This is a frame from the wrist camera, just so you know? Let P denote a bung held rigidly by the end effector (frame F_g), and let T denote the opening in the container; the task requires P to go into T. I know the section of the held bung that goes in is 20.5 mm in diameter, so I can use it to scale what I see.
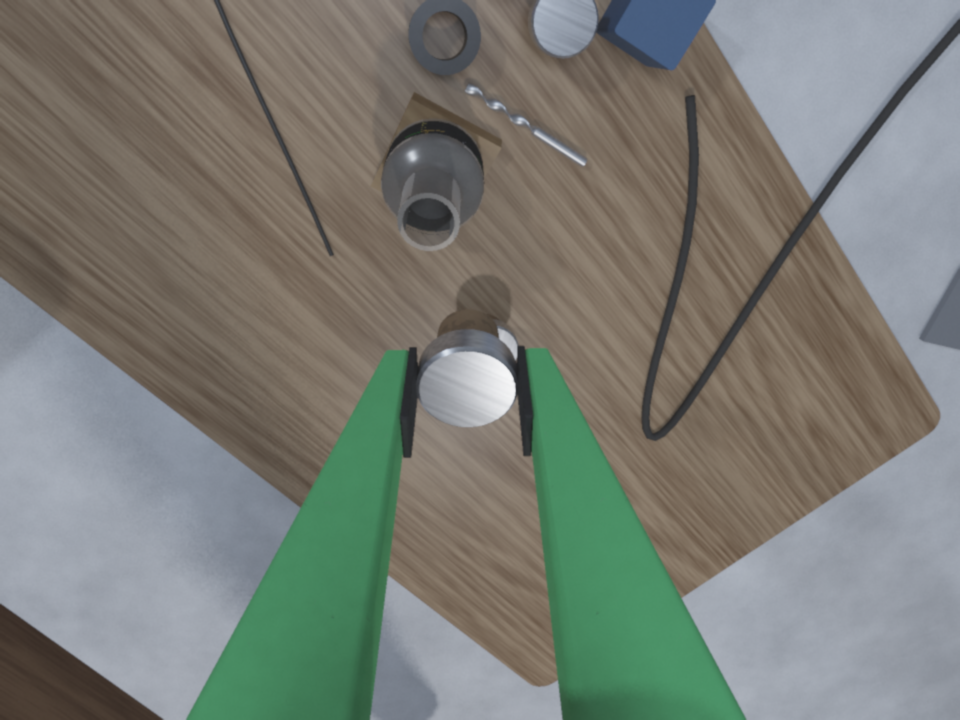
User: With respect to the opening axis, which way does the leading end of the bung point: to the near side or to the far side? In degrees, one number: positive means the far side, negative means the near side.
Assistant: 0
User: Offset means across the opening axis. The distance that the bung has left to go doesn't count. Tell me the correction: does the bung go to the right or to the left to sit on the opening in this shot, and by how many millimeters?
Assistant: To the left, 16.3 millimeters
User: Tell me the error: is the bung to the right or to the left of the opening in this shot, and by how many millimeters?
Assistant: To the right, 16.3 millimeters
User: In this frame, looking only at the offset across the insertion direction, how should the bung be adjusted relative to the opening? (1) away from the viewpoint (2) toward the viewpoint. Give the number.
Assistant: 2
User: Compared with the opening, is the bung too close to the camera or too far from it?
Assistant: Too far
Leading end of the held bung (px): (468, 335)
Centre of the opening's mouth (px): (428, 222)
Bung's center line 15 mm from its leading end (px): (467, 363)
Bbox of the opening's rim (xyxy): [402, 198, 454, 246]
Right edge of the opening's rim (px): (454, 224)
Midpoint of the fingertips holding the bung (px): (467, 365)
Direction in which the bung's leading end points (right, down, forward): [0.00, -0.58, 0.82]
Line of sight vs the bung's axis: 34°
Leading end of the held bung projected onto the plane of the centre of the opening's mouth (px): (468, 227)
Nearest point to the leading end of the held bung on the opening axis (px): (416, 330)
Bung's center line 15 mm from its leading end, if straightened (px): (468, 363)
